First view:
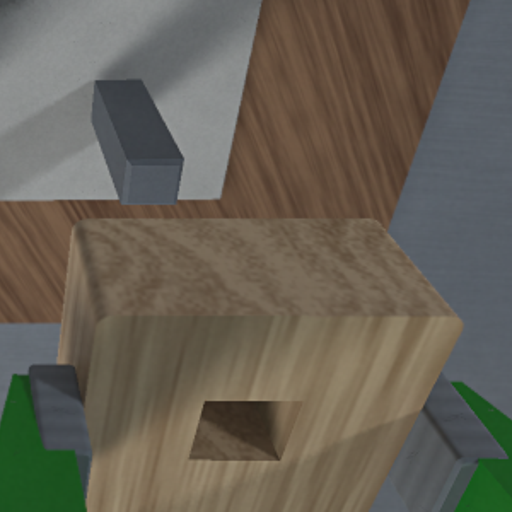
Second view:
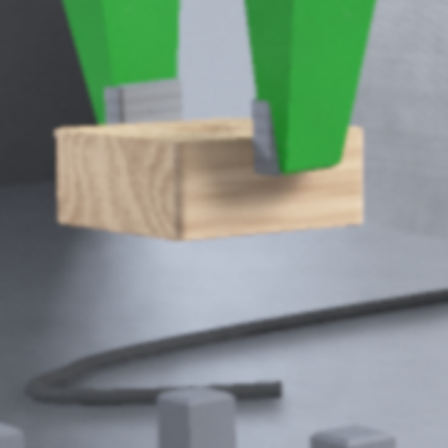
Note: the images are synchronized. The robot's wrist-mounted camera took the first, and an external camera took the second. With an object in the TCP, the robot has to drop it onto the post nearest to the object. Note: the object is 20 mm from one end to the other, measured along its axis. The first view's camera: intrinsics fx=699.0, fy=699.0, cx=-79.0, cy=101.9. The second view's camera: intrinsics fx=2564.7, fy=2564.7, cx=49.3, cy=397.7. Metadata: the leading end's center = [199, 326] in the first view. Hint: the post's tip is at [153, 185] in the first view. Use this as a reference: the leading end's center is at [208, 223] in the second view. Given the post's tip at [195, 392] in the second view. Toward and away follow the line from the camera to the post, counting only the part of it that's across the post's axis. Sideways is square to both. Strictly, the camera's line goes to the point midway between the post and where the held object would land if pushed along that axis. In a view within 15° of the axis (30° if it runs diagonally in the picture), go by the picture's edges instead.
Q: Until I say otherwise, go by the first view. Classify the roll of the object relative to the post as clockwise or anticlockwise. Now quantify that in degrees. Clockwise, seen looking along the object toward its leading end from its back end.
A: 1° clockwise
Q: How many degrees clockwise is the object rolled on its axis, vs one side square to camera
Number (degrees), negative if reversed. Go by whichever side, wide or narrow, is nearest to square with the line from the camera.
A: 25
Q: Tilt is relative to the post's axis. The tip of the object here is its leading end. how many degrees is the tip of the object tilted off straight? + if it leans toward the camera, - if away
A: +2°
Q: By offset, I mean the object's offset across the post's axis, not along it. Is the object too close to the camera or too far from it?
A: Too far
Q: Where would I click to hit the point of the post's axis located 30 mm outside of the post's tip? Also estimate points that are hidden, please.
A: [197, 285]
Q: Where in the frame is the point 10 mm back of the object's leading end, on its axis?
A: [220, 375]
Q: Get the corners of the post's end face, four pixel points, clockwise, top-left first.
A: [132, 165], [180, 165], [173, 203], [127, 204]
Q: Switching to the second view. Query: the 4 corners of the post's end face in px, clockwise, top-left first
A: [163, 392], [201, 386], [228, 392], [190, 399]
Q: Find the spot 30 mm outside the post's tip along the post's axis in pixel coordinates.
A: [192, 251]
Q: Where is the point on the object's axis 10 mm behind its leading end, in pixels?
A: [207, 175]
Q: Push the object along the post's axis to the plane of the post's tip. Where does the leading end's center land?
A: [212, 390]
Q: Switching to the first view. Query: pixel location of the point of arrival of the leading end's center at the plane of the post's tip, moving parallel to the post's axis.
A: [147, 199]
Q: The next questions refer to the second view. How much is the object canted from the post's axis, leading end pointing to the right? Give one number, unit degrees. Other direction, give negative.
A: -1
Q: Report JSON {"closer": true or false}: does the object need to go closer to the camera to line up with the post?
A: {"closer": true}
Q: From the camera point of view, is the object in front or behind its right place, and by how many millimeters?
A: Behind, 1.5 mm
